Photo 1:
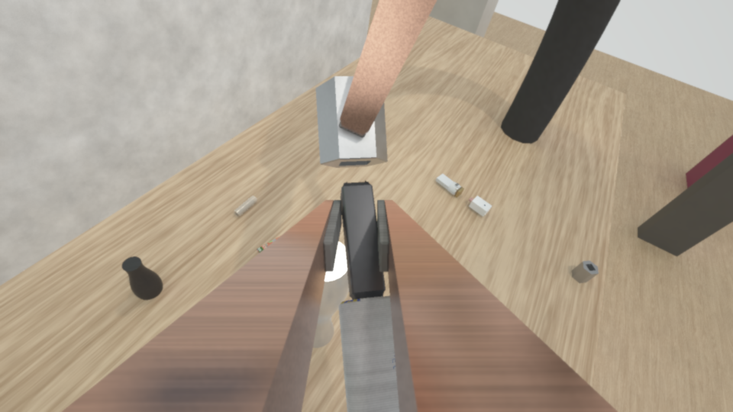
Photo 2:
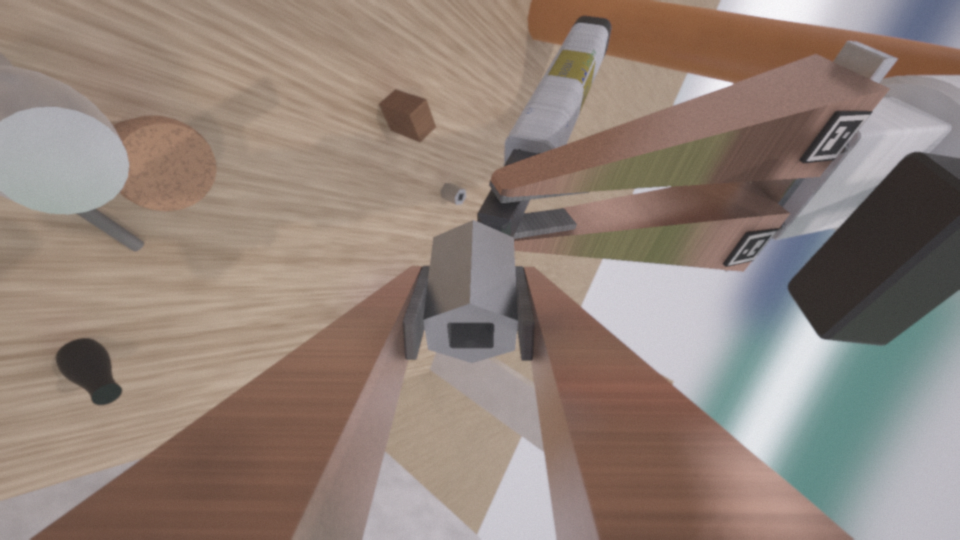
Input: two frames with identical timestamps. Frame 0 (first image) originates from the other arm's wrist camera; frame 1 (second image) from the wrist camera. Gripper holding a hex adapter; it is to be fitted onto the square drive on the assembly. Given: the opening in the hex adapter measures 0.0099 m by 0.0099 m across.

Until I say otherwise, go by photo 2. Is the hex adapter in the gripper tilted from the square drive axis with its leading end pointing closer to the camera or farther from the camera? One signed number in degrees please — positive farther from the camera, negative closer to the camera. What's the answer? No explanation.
+7
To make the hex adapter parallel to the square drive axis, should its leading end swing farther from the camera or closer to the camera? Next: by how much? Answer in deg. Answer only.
closer, 7°
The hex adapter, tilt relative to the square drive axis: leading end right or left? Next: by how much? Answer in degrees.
left, 18°
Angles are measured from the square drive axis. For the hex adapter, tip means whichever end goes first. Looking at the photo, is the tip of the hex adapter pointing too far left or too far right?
It's pointing too far left.
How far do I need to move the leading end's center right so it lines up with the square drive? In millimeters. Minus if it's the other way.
+1.8
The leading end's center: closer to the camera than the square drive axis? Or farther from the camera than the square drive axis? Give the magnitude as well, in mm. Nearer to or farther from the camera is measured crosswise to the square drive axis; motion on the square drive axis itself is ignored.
closer, 0.3 mm
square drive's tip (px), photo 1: [355, 185]
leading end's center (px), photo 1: [354, 163]
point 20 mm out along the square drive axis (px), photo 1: [349, 131]
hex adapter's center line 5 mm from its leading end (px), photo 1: [353, 148]
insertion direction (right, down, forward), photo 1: [0.11, 0.94, -0.33]
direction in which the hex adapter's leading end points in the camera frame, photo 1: [0.06, 1.00, 0.00]
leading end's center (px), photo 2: [473, 252]
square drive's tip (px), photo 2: [491, 234]
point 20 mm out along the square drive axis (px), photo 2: [463, 288]
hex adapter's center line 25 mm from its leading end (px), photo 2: [471, 335]
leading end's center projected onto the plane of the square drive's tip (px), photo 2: [485, 230]
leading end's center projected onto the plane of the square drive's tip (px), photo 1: [357, 187]
